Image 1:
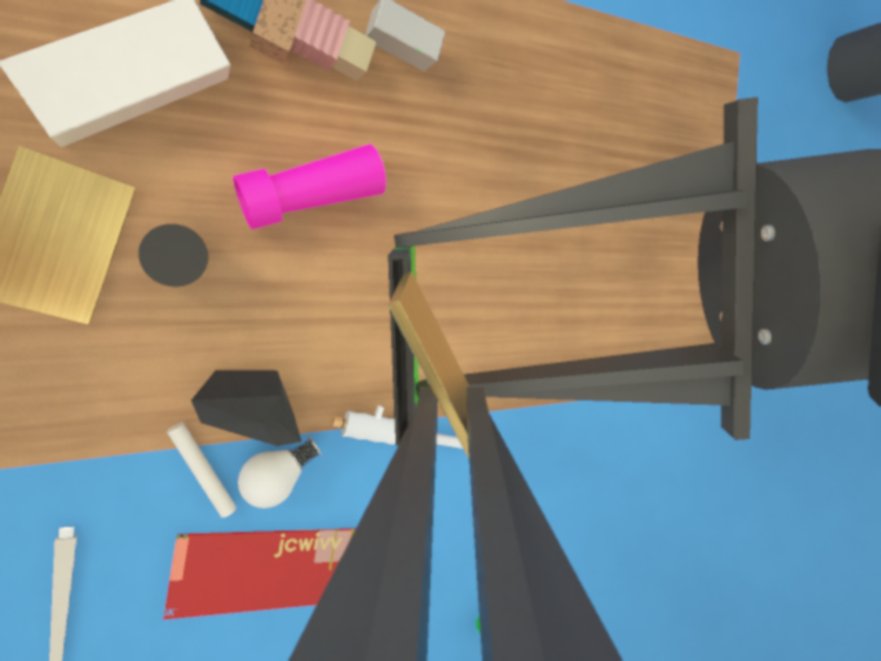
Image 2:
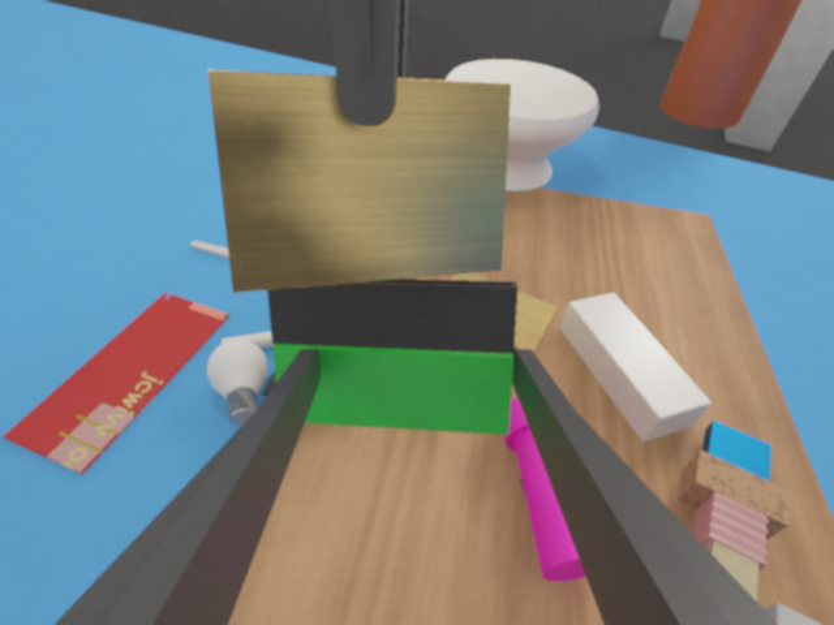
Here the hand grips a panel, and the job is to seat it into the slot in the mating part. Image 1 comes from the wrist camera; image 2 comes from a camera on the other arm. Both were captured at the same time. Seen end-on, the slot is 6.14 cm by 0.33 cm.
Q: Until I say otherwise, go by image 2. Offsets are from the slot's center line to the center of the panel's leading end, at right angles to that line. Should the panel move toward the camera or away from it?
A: away
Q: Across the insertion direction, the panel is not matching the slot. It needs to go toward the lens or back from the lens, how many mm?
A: Back from the lens, 16.0 mm.
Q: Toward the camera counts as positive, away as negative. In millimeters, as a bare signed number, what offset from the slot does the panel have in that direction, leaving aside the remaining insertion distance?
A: 16.0
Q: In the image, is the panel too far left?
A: Yes
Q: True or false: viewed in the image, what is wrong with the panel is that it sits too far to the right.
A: False
